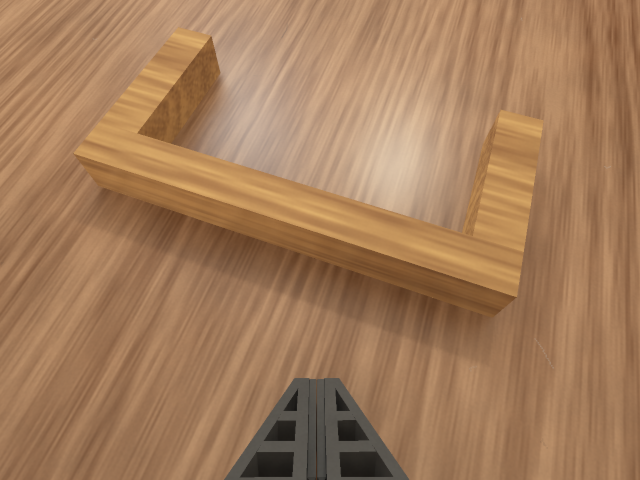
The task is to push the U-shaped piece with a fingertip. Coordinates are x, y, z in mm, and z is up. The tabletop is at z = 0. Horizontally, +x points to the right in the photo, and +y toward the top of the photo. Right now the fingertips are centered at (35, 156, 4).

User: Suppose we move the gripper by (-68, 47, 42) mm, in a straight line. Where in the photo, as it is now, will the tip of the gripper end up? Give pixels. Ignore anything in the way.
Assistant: (18, 140)

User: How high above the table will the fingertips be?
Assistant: 46 mm

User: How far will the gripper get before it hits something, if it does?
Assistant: All the way

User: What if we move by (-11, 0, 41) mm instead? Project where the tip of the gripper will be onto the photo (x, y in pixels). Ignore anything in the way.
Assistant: (254, 349)

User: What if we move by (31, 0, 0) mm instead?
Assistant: (435, 388)
